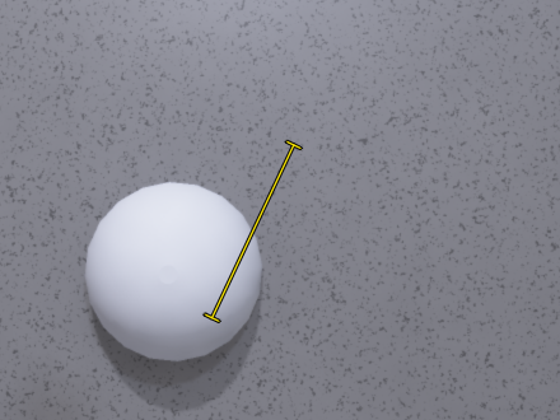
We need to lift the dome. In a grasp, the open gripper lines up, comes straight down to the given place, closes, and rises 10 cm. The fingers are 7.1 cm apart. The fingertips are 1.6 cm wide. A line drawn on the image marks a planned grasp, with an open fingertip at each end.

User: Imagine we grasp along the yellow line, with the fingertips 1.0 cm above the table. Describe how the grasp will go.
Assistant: A finger hits the dome on the way in.
